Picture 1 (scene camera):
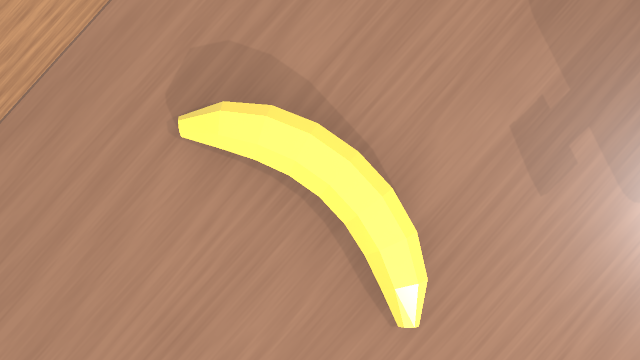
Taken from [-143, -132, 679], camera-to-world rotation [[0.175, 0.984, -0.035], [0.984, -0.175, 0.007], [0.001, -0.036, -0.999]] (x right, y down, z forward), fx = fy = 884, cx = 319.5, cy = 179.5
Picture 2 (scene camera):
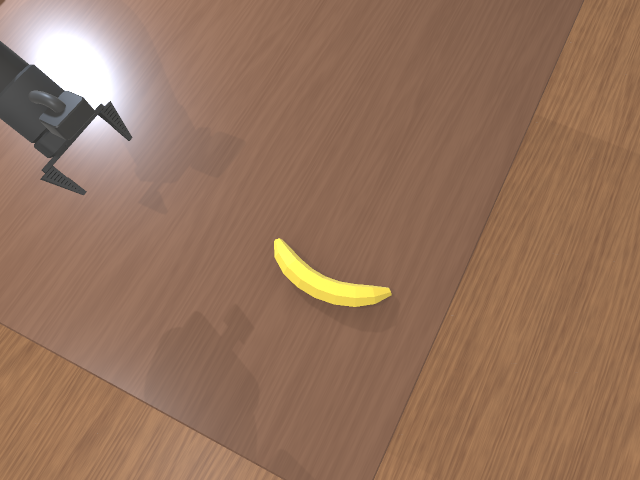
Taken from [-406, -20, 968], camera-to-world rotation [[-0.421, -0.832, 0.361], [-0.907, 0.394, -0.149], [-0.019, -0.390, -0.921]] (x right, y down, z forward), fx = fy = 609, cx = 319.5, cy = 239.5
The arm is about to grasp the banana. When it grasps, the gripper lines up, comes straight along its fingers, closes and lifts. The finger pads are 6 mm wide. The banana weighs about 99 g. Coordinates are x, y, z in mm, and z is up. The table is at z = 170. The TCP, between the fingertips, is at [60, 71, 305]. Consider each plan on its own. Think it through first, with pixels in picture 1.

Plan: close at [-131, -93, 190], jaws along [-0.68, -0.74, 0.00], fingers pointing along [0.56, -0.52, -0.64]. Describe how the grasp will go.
Open fingertips: [327, 178] and [456, 261]
Their height above the table: 20 mm
Way in: a finger hits the banana at [333, 150].
Answer: A finger hits the banana on the way in.

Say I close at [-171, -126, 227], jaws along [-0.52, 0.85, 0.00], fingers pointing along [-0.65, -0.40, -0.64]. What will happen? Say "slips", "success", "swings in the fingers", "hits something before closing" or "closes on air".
Open fingertips: [260, 209] and [384, 100]
Their height above the table: 57 mm
Way in: clear.
Between the pads: nothing. They close 34 mm to the side of it.
Answer: closes on air
